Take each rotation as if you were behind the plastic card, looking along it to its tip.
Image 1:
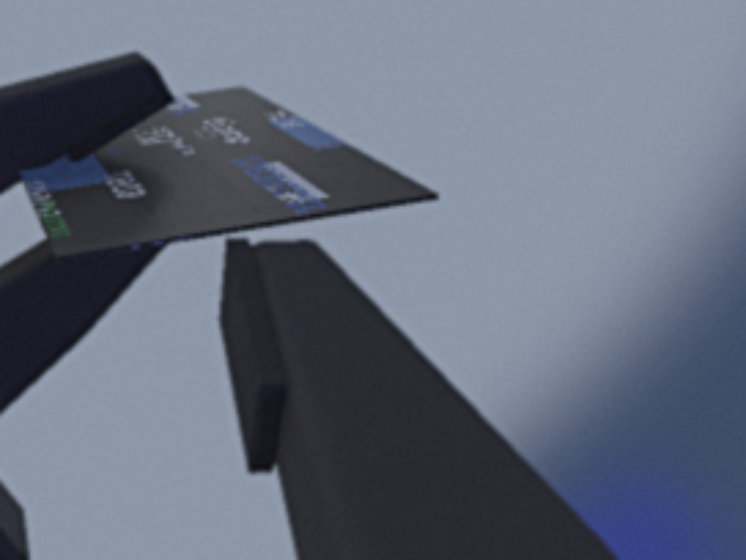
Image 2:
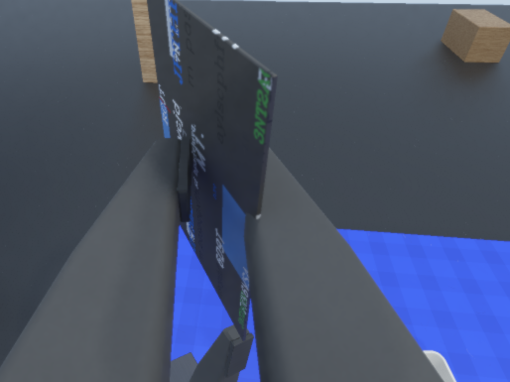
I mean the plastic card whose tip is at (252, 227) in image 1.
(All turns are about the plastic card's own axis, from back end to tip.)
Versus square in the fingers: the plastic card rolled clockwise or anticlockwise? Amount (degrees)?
25.1° anticlockwise

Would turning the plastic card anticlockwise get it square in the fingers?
no
